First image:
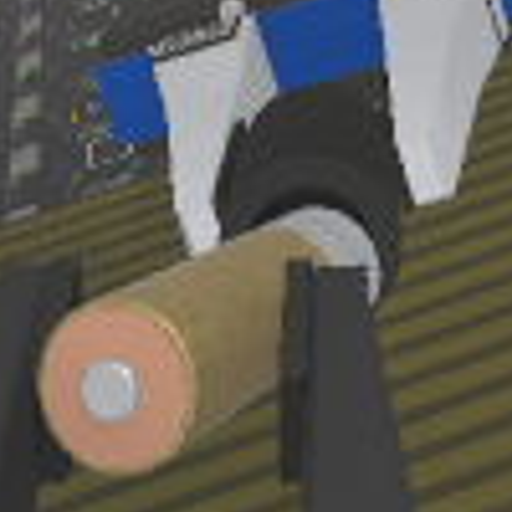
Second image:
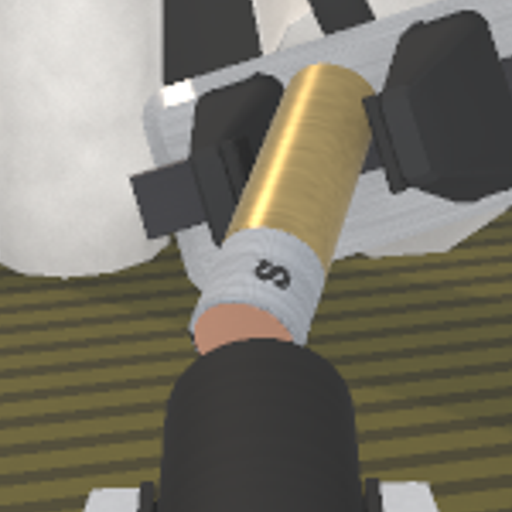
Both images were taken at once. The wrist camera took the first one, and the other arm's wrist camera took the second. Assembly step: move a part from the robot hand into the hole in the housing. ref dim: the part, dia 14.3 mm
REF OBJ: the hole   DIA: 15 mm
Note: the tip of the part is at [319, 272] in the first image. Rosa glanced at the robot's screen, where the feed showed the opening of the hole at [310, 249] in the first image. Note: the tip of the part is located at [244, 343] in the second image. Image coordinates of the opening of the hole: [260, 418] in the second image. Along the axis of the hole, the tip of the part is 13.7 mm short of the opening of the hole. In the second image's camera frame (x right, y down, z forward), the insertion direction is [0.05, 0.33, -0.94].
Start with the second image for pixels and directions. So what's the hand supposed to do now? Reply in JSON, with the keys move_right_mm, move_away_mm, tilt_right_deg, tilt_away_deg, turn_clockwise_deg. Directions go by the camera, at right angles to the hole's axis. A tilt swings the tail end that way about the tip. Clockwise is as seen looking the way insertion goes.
{"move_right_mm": 1.9, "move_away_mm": 1.4, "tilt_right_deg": -15, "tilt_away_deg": 13, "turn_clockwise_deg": 0}
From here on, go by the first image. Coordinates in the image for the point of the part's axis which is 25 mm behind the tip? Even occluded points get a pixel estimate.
[232, 321]
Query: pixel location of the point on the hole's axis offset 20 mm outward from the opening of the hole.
[305, 309]
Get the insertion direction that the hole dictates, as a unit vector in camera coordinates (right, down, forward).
[-0.03, -0.09, 1.00]
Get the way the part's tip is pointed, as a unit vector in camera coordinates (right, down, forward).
[0.29, 0.05, 0.96]
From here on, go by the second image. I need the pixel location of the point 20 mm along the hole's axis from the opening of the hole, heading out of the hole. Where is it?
[259, 325]
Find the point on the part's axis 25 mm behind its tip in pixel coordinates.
[292, 211]
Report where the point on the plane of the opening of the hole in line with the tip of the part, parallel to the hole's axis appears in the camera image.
[243, 408]
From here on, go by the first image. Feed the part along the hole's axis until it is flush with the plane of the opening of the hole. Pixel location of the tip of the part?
[322, 233]
